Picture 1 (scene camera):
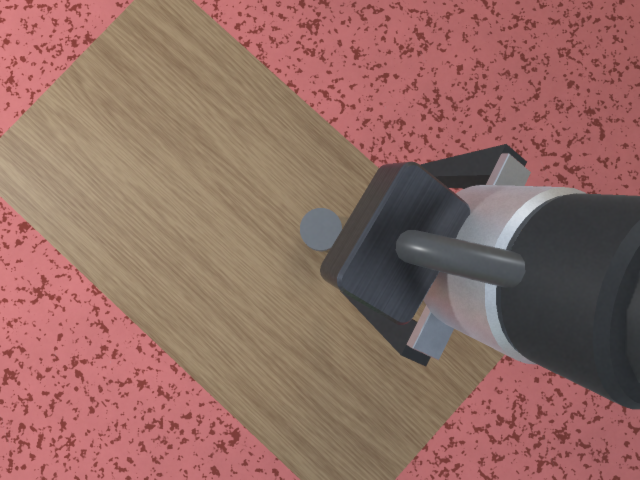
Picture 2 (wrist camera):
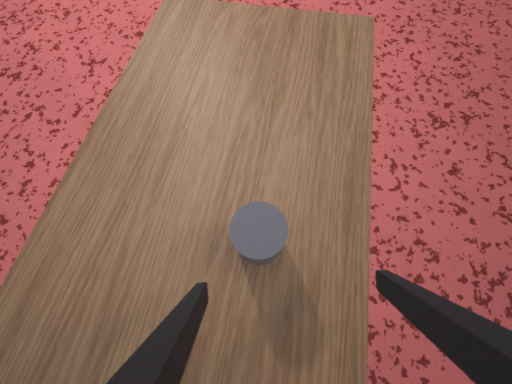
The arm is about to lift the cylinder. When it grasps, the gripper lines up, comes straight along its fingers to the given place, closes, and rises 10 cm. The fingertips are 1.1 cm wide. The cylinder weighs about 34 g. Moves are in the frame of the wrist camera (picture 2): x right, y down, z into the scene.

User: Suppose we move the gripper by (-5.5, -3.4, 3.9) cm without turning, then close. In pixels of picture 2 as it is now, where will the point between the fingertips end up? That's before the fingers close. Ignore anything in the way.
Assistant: (204, 214)

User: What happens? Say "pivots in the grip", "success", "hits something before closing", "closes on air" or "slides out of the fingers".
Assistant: hits something before closing

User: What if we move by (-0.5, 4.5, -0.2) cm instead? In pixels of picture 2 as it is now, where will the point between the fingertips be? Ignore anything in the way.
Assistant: (282, 373)

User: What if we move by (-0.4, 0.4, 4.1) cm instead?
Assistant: (277, 267)

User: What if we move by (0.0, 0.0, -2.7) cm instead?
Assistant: (302, 311)

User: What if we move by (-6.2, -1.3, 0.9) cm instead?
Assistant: (180, 255)
